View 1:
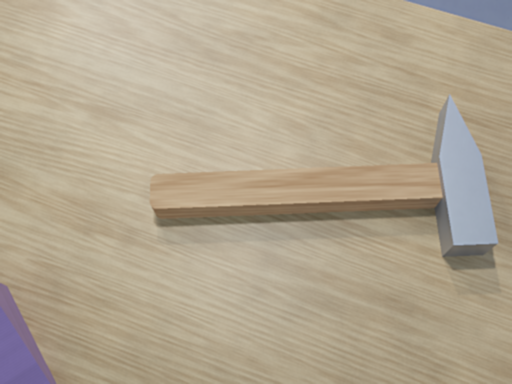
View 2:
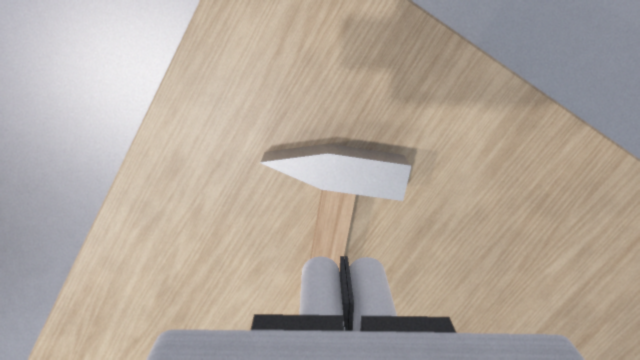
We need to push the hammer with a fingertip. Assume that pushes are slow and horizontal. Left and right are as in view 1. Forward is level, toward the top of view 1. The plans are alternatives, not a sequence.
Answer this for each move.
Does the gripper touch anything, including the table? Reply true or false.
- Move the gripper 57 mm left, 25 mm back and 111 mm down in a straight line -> false
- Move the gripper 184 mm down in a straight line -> true
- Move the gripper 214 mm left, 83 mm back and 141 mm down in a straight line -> false
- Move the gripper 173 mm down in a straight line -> true
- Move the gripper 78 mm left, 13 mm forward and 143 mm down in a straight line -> false
